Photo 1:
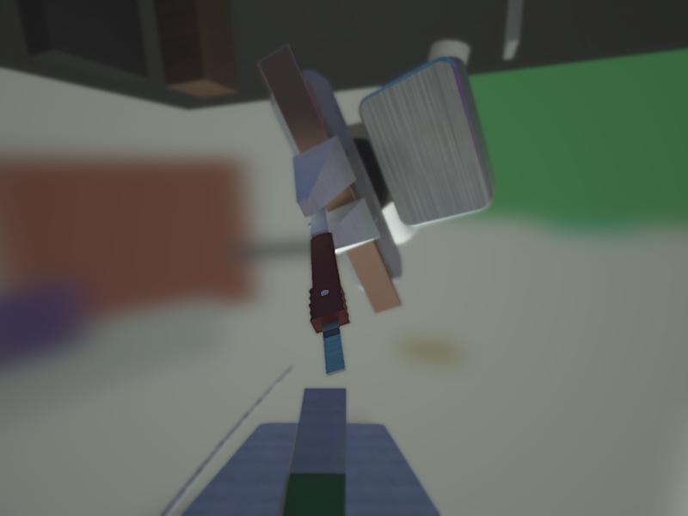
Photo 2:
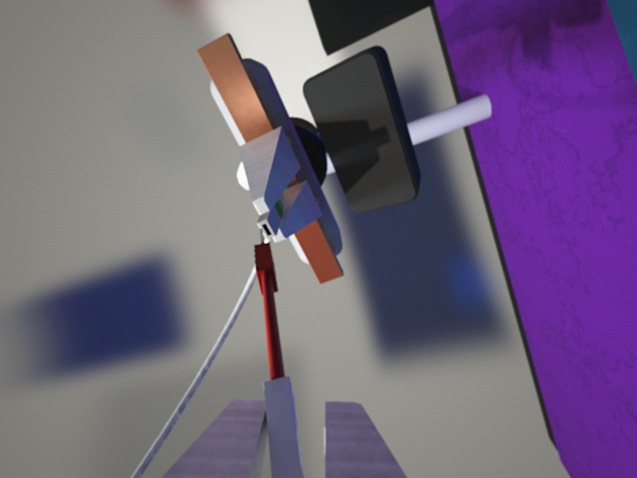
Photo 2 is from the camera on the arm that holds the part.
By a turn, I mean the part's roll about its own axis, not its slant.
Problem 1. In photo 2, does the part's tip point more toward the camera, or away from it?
Away
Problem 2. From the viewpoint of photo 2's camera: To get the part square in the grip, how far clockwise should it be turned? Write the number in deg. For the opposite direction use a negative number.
6
